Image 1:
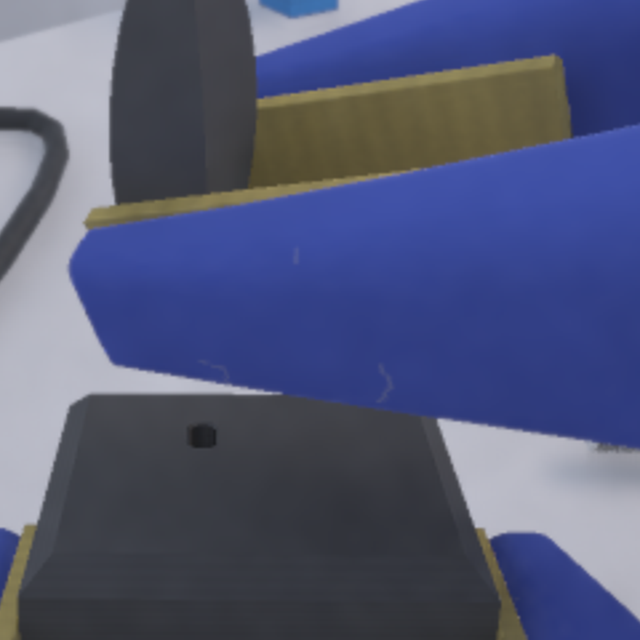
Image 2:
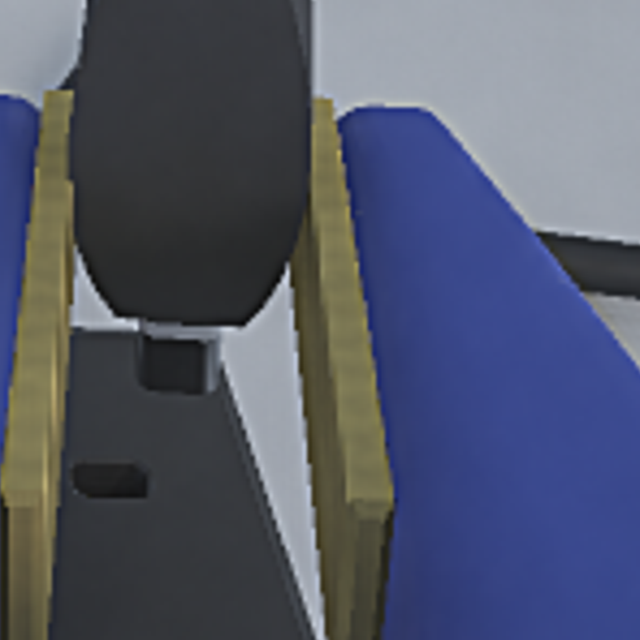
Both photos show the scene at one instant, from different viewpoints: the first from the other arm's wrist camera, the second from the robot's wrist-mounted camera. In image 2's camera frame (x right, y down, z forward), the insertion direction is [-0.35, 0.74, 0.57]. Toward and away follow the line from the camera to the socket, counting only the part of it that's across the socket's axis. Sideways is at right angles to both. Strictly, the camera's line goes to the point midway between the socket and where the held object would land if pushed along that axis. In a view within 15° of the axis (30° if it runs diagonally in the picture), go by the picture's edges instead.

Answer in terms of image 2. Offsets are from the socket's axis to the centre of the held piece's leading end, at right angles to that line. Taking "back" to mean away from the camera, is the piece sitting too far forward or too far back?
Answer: too far back
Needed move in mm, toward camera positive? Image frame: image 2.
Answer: 1.3 mm
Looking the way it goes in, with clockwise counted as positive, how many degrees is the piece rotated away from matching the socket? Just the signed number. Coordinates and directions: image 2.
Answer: +19
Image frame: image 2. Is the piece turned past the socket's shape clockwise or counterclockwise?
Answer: clockwise
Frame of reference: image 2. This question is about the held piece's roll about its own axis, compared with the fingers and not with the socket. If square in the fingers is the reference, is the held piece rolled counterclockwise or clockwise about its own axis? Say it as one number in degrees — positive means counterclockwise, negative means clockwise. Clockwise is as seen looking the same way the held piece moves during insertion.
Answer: -4
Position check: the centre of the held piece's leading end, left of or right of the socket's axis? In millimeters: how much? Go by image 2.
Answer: 0.3 mm right
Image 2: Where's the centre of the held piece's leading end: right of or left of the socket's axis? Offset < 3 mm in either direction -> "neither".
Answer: neither
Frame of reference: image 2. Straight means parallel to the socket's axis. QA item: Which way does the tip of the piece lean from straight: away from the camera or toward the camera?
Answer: The tip leans 12° away from the camera.
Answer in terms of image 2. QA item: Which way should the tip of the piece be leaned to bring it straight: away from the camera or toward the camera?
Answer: The tip should be leaned 12° toward the camera.
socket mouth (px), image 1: x=202, y=434
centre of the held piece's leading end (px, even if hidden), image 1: x=192, y=344
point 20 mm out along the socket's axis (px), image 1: x=203, y=193
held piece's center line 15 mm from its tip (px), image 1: x=187, y=185
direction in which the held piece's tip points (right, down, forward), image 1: [0.00, 0.69, 0.72]
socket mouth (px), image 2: x=111, y=477
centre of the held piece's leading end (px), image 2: x=177, y=378
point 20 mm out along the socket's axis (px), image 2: x=256, y=229
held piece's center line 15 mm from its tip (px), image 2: x=188, y=185
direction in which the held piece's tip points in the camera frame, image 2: [-0.02, 0.74, 0.67]
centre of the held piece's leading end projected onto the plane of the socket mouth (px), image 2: x=126, y=465
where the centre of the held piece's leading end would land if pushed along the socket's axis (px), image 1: x=192, y=429
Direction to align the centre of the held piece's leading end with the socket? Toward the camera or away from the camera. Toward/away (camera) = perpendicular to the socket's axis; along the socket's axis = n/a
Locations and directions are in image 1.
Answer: toward
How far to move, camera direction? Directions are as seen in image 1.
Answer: 1.1 mm toward the camera.
